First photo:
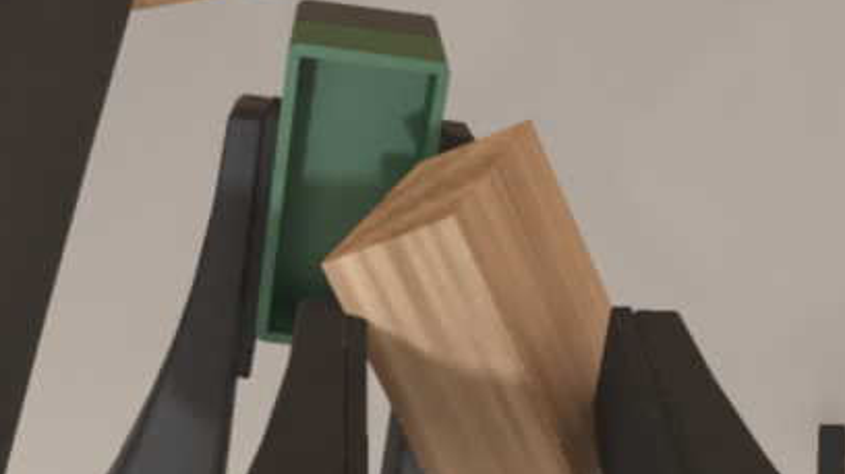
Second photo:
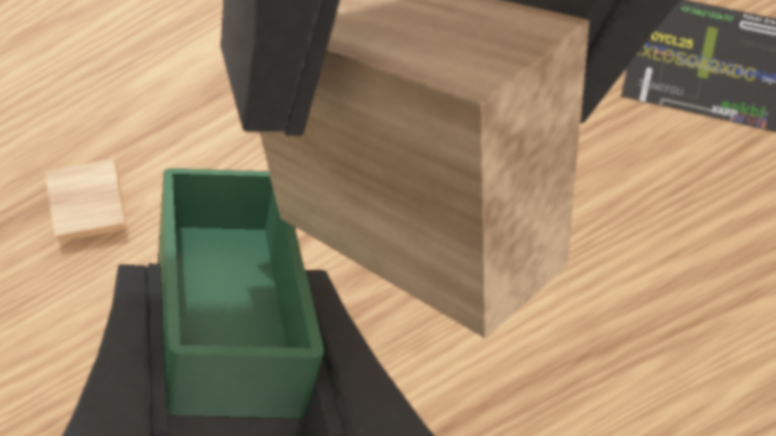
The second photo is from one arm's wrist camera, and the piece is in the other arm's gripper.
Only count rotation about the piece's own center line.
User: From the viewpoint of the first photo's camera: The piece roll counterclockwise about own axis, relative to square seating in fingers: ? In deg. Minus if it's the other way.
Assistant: 29

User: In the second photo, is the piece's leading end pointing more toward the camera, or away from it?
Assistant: away

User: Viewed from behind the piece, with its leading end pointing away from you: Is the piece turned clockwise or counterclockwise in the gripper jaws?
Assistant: counterclockwise
